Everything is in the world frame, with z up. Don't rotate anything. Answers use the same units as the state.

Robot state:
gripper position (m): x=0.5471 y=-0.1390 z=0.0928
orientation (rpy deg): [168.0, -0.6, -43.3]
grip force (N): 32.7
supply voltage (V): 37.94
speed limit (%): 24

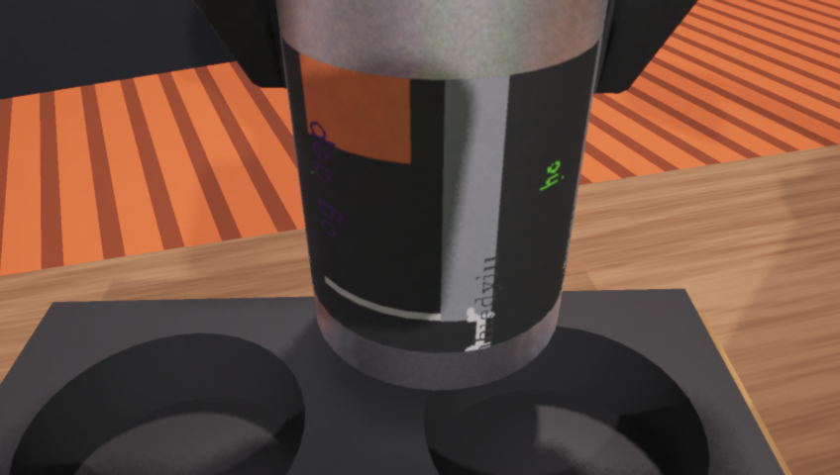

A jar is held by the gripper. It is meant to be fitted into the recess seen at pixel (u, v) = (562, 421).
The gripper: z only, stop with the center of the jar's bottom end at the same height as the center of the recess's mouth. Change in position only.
x=0.0000 y=0.0000 z=-0.0062
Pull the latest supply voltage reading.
37.94 V
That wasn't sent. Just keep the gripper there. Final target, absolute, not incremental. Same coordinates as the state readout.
x=0.5471 y=-0.1390 z=0.0928
